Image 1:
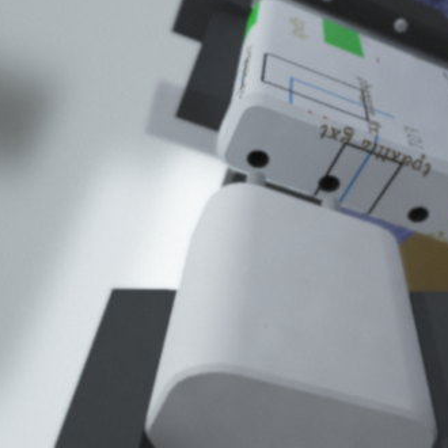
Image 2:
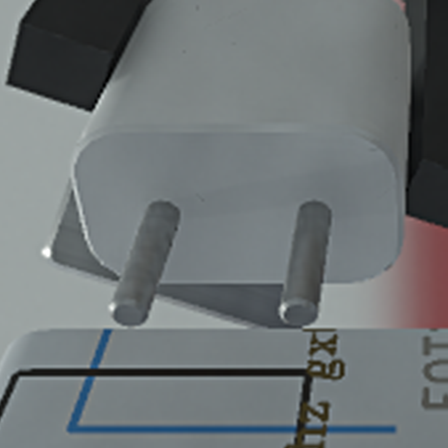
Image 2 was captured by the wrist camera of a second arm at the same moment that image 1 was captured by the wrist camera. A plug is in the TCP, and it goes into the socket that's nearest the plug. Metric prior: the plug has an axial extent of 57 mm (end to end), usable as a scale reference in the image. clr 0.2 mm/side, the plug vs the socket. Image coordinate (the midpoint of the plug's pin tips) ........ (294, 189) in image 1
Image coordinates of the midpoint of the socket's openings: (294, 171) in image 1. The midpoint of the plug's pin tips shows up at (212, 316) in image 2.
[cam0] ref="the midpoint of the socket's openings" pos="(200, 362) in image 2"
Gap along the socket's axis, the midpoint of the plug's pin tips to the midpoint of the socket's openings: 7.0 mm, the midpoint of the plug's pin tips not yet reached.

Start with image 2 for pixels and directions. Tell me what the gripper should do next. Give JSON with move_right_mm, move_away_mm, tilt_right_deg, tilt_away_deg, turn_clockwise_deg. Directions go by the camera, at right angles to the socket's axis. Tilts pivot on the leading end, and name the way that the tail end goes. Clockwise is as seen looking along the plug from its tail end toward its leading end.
{"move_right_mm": -0.1, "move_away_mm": -0.1, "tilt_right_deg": 0, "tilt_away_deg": 0, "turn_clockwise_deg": 0}
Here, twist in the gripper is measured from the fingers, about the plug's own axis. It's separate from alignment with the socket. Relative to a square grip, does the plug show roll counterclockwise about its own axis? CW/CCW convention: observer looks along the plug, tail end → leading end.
No
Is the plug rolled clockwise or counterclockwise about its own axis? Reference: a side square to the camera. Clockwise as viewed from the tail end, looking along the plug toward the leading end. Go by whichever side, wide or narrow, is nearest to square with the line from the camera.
Clockwise
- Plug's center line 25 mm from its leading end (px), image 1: (293, 272)
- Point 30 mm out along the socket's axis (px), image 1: (292, 264)
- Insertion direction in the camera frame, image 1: [0.01, -0.54, 0.84]
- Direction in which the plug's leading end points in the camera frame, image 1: [0.01, -0.54, 0.84]
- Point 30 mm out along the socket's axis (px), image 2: (245, 188)
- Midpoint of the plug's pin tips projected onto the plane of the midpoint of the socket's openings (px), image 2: (200, 363)
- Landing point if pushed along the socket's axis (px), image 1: (294, 171)
